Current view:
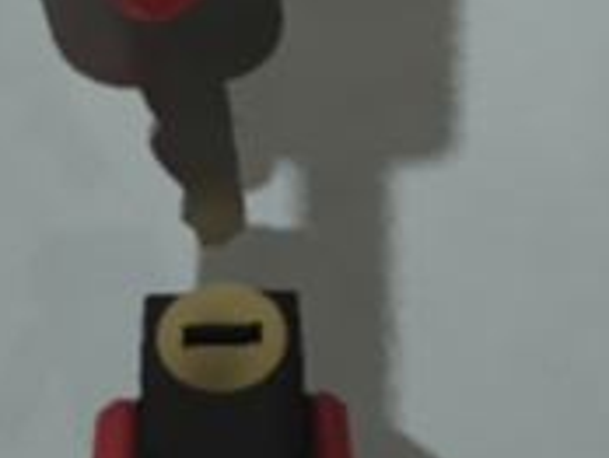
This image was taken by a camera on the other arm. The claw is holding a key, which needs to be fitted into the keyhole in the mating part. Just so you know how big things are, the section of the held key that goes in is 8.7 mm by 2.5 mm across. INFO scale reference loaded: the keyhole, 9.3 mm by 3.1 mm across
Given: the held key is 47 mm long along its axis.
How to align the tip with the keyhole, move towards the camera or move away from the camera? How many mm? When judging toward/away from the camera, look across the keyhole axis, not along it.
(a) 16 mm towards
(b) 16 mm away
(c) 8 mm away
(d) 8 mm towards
d
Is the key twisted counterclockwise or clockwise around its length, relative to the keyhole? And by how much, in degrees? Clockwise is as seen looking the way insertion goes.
counterclockwise, 0.1°
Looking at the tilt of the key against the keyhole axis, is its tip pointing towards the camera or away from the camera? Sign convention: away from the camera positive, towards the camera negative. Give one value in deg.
2.3
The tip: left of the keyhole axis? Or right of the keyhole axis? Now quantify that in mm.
left, 1 mm
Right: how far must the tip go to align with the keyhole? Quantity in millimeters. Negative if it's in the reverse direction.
1
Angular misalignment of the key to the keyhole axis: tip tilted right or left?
right
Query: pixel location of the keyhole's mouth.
(221, 334)
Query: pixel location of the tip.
(211, 238)
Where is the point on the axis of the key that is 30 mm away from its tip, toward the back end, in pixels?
(173, 42)
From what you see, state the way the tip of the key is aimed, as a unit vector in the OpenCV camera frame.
[0.06, 0.71, 0.71]
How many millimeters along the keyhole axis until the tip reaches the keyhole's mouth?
8 mm
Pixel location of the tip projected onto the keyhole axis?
(221, 290)
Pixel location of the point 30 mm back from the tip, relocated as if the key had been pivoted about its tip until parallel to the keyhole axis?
(206, 32)
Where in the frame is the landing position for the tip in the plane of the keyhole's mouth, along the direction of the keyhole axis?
(212, 282)
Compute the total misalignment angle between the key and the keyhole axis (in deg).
6.4°
